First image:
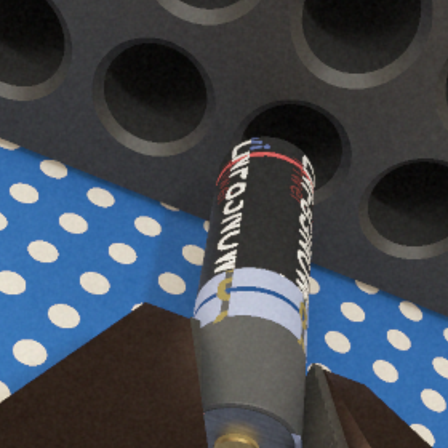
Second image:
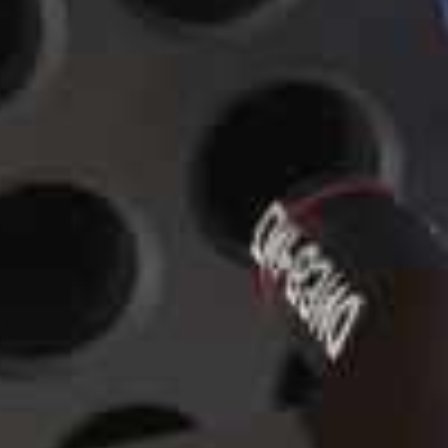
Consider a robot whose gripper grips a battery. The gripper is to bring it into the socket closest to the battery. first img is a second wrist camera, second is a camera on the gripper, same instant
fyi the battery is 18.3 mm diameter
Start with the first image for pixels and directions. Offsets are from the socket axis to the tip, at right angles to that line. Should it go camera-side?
No.
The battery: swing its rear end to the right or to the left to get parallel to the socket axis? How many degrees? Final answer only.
left, 2°
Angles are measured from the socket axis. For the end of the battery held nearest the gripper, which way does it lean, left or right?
right
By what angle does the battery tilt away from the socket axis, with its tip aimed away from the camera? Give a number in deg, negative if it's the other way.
-1
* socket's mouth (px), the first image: (289,157)
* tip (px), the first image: (265,179)
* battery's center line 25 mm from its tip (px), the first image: (256,263)
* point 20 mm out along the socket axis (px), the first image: (281,215)
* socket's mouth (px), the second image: (297,175)
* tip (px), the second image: (333,251)
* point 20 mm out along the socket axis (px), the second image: (351,239)
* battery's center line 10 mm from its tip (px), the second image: (361,283)
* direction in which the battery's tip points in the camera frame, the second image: [-0.38, -0.30, 0.88]
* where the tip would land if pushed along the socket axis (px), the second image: (302,212)
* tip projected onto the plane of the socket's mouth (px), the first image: (271,145)
